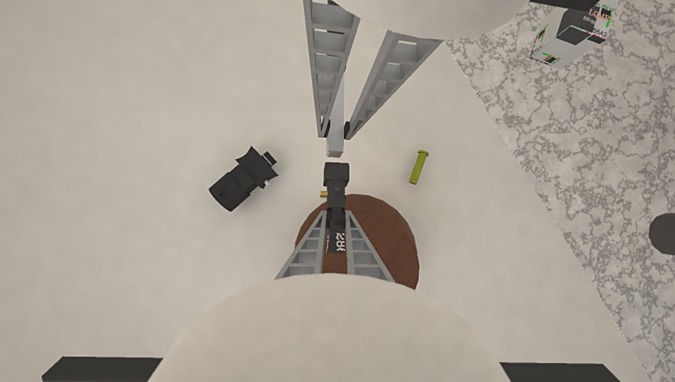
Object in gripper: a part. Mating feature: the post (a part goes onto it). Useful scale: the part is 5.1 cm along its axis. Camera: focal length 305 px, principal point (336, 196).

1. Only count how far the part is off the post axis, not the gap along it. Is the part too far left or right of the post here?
right
